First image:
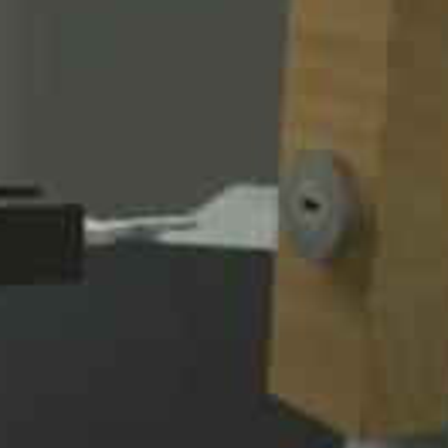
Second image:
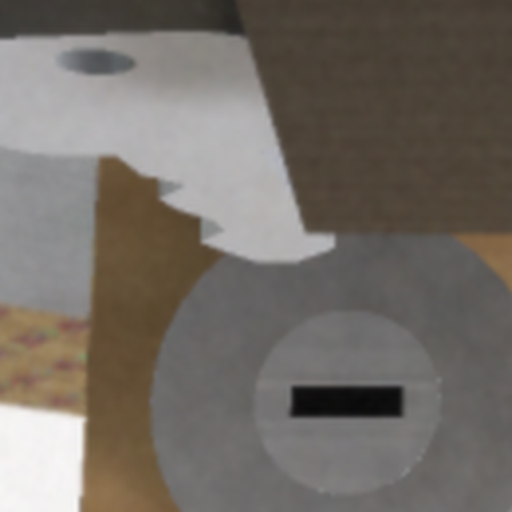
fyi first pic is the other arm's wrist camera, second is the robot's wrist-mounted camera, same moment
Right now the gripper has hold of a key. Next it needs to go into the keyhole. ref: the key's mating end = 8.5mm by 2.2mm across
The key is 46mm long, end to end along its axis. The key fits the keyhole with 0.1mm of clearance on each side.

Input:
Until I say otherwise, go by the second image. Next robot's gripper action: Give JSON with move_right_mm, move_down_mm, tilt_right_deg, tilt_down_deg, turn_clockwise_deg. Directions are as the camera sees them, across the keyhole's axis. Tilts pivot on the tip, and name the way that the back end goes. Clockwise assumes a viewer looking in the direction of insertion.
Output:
{"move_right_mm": -0.1, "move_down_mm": 3.4, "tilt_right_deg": 3, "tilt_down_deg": 0, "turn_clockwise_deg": 1}
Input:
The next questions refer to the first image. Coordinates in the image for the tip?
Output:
(195, 223)
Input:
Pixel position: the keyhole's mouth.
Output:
(310, 205)
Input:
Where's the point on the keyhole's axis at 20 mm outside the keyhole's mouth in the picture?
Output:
(246, 208)
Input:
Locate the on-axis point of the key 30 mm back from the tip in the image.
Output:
(90, 230)
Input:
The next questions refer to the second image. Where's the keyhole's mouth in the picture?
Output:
(347, 401)
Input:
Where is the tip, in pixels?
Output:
(278, 245)
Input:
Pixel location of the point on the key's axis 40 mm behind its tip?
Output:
(108, 45)
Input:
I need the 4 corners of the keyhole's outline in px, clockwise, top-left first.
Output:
(291, 385), (404, 386), (403, 418), (290, 417)
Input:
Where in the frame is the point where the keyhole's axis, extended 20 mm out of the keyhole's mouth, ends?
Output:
(309, 346)
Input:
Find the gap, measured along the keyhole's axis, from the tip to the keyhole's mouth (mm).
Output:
35 mm
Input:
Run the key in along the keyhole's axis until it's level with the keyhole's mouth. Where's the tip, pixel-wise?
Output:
(349, 359)
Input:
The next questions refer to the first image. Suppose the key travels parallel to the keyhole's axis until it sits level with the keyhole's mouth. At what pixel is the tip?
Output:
(309, 217)
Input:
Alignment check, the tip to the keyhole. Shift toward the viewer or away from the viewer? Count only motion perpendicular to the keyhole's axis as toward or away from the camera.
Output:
Toward
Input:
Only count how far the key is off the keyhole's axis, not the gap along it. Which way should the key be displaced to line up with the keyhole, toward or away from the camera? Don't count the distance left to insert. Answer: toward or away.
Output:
toward
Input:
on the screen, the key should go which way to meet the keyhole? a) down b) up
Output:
b
